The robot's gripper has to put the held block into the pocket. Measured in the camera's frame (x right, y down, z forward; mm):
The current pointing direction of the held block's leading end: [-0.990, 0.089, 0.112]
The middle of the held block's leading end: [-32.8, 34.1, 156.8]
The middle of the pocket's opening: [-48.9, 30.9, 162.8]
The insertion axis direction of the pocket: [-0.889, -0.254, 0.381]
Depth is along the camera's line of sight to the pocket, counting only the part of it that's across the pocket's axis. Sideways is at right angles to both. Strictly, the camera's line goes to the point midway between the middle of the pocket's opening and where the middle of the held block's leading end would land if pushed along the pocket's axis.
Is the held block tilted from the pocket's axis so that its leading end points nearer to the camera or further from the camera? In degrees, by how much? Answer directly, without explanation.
8.3 degrees nearer
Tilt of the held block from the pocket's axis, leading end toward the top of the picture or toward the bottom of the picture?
Down
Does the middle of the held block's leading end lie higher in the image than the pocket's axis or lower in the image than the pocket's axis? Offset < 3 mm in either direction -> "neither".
neither
